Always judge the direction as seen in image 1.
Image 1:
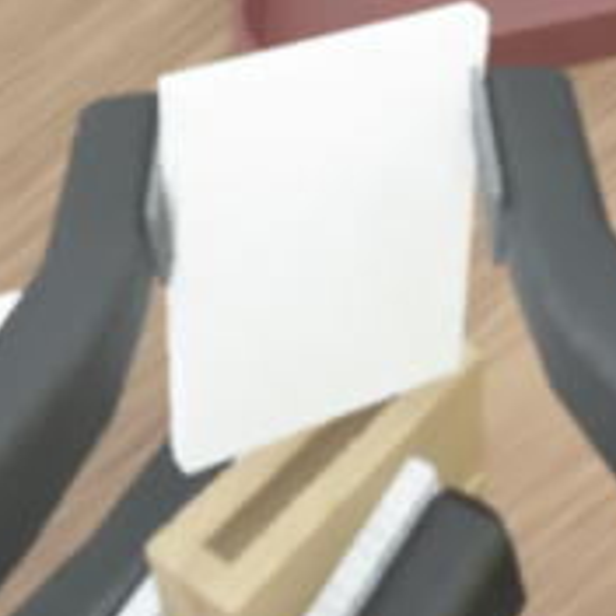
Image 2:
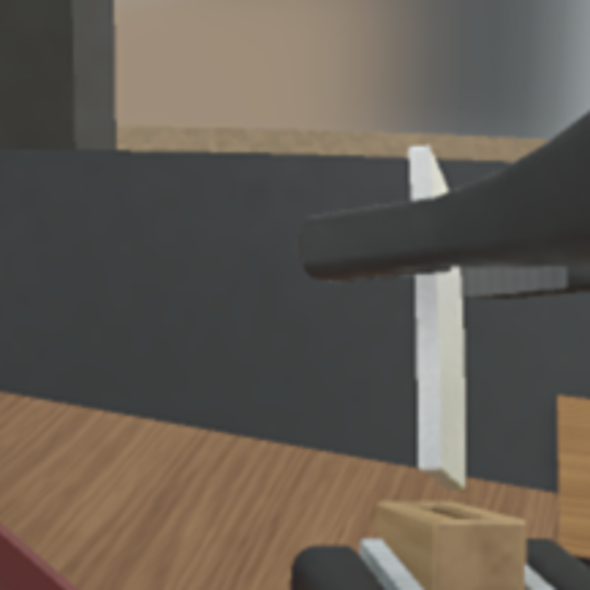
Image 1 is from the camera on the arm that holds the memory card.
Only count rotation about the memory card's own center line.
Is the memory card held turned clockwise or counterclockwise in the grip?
Counterclockwise
